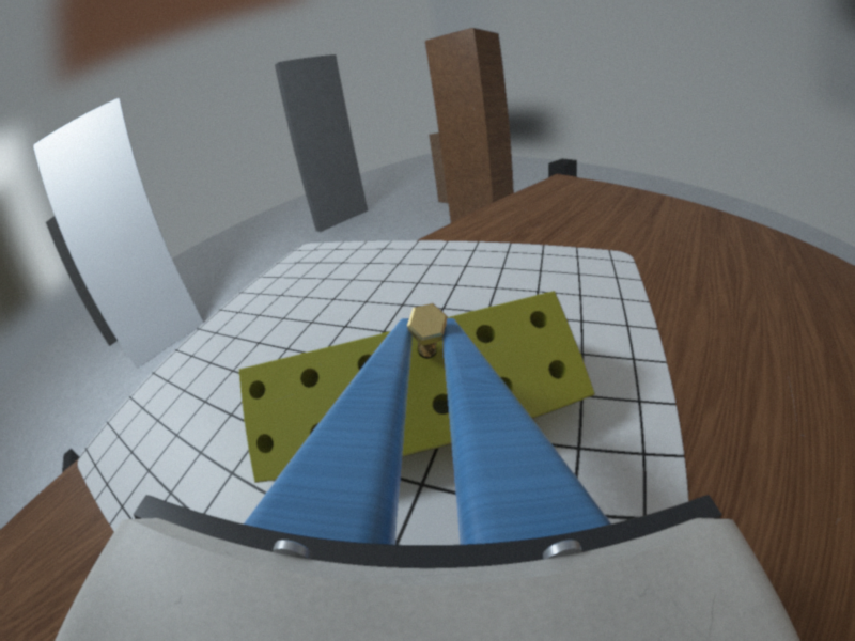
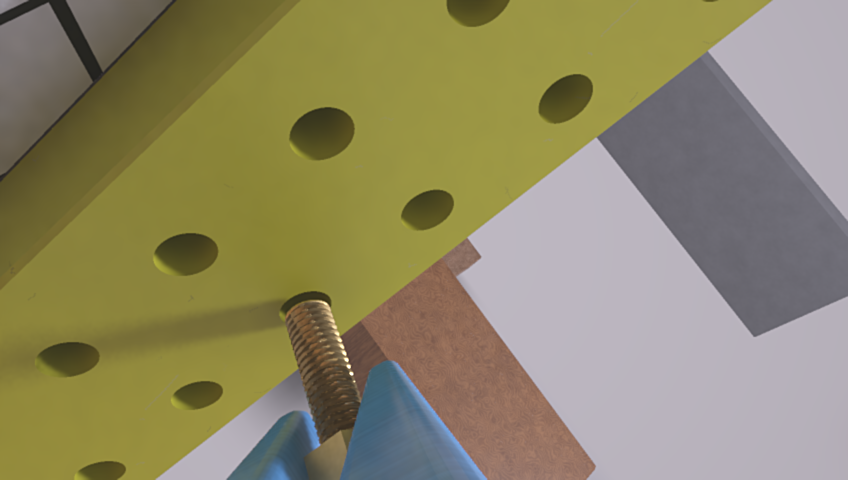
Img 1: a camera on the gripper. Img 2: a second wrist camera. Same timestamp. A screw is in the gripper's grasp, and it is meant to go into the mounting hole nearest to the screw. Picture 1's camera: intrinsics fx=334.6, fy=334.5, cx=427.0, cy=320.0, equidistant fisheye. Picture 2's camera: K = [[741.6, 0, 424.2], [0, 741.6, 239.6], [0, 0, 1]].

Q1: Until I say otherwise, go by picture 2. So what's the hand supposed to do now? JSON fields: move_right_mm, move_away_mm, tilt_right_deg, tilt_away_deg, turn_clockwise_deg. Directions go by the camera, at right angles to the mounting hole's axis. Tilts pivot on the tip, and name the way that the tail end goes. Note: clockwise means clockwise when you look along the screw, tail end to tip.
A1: {"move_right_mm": 0.0, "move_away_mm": -0.1, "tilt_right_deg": 0, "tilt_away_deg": 0, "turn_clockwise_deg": 0}
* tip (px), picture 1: [427, 348]
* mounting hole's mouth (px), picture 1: [427, 349]
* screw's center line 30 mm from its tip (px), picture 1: [427, 323]
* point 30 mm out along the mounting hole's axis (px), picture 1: [427, 324]
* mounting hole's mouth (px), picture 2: [305, 308]
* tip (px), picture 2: [307, 314]
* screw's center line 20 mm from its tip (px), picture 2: [339, 416]
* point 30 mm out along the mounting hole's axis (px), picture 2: [356, 470]
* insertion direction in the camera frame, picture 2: [-0.34, -0.71, 0.62]
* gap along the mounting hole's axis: 1 mm
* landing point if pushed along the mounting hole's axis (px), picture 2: [305, 308]
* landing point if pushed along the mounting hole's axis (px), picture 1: [427, 348]
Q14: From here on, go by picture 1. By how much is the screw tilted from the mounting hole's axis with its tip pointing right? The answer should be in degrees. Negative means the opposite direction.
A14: -0.1
